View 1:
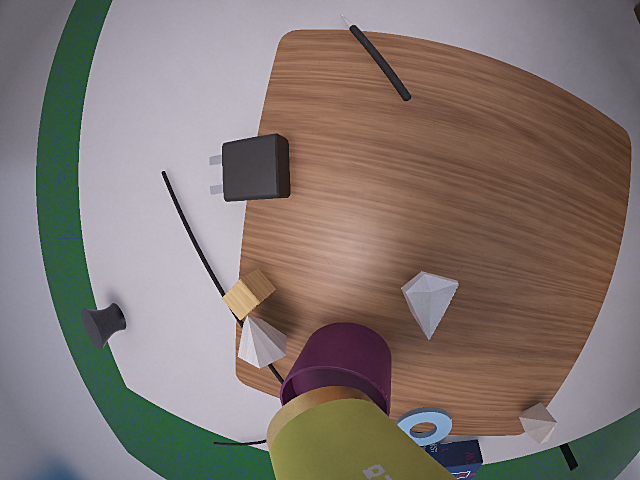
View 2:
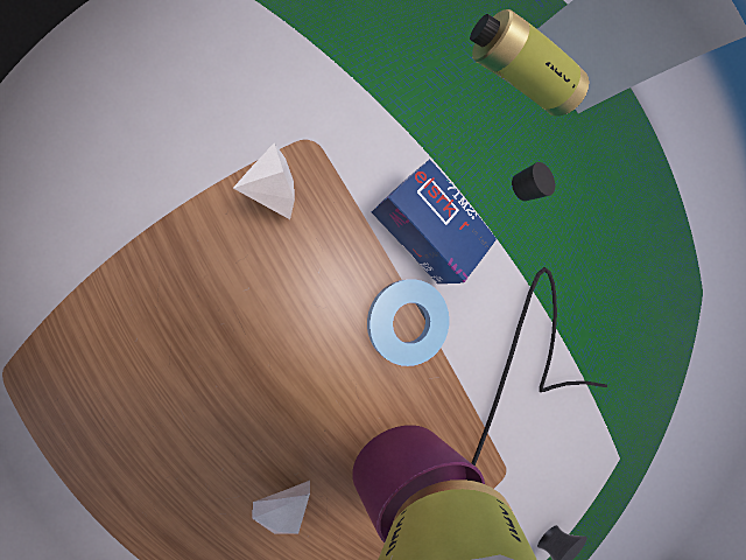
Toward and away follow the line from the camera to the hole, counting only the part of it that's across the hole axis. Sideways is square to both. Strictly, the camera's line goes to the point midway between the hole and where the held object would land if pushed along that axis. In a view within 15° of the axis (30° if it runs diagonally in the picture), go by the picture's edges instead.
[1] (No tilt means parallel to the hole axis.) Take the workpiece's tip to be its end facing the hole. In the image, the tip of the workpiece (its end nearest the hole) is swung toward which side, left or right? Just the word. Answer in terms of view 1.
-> left
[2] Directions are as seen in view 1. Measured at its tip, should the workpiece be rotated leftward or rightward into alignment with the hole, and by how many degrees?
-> Rightward, 30°
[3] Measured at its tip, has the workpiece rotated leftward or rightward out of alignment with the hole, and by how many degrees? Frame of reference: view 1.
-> Leftward, 30°
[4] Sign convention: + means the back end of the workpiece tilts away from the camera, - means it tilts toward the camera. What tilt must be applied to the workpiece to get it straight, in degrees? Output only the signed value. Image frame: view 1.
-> +18
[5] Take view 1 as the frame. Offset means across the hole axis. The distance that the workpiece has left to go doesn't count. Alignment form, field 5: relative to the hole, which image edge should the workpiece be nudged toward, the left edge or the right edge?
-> Right edge
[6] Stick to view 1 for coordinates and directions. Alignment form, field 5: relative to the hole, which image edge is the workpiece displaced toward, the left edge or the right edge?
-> Left edge
